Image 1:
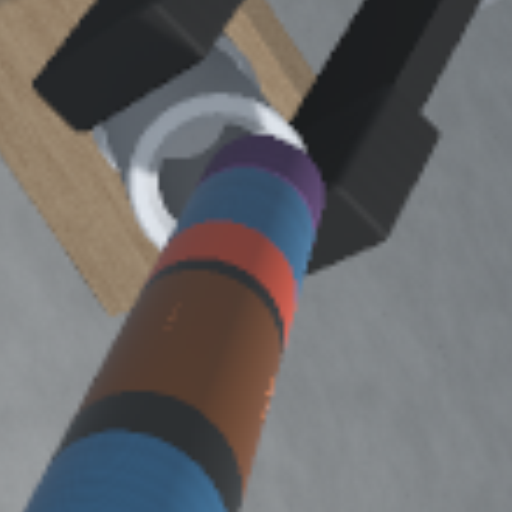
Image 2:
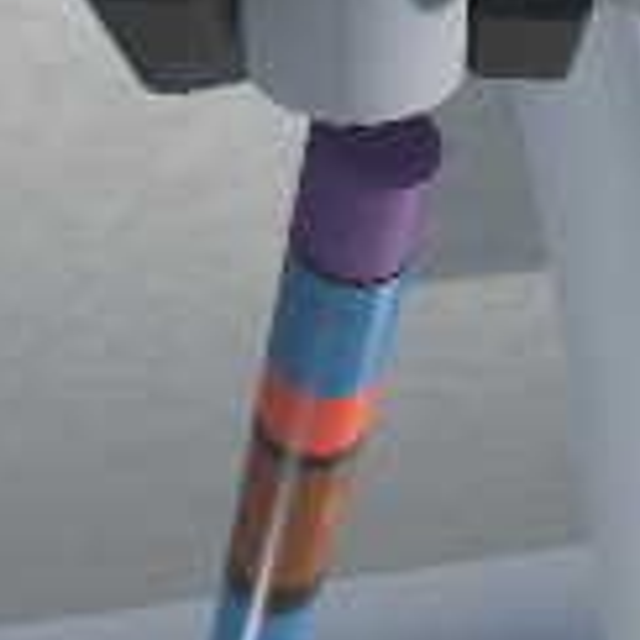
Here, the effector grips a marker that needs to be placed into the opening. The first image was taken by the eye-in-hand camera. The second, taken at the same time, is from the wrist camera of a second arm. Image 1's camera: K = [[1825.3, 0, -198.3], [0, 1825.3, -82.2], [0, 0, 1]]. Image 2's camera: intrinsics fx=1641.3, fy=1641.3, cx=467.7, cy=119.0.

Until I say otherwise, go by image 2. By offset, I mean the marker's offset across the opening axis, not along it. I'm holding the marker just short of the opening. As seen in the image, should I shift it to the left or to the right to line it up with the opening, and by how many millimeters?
To the left, 2.0 mm
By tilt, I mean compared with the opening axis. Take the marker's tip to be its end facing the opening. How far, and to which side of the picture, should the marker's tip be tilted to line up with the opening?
8° to the left
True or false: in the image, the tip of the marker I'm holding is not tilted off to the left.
True
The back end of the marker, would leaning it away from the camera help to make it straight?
No
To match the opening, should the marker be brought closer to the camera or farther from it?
Farther
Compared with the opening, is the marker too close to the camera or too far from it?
Too close
